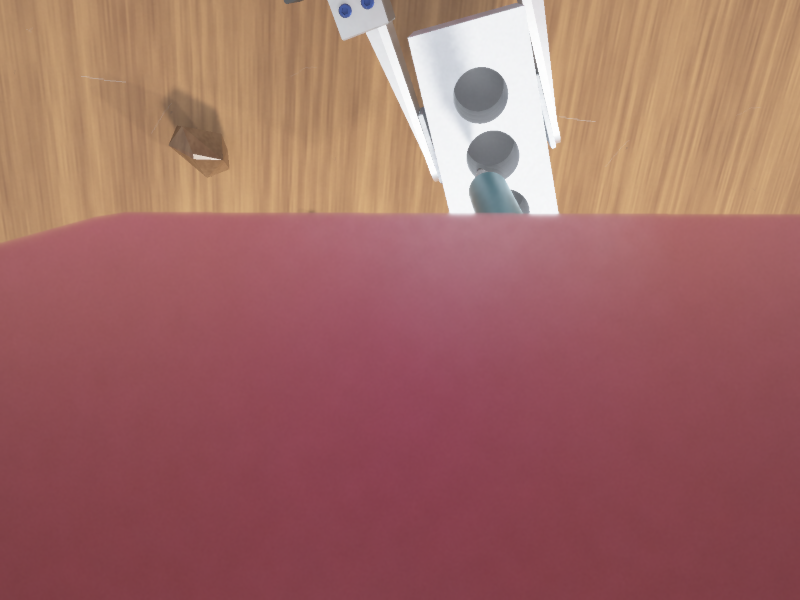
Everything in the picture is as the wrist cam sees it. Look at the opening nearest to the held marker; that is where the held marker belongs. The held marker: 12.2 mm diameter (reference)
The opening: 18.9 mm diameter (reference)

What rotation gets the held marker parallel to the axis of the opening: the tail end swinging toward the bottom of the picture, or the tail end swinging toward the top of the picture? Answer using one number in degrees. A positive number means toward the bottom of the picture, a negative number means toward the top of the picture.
-1
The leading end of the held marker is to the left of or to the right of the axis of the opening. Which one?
left
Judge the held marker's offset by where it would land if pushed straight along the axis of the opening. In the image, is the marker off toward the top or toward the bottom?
Bottom
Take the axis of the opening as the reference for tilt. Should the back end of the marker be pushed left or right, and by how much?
Left, 5°
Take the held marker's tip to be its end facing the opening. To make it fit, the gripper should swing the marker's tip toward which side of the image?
Right
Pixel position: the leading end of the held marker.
(479, 169)
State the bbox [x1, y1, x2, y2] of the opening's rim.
[466, 130, 519, 182]
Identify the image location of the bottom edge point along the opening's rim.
(491, 182)
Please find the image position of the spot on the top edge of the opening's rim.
(494, 130)
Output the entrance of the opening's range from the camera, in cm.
22.9 cm
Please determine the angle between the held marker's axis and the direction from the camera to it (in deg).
17°
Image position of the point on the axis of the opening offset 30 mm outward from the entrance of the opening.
(497, 180)
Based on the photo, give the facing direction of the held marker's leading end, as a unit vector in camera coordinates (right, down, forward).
[-0.01, -0.45, 0.89]
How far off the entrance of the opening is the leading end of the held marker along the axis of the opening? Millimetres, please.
Unclear from nearly end-on: about 4 to 28 mm. A side view would help.
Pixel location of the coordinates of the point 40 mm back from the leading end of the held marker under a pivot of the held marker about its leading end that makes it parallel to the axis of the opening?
(483, 206)
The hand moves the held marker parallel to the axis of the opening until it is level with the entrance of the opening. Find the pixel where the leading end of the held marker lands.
(478, 162)
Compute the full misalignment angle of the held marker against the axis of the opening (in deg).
5°
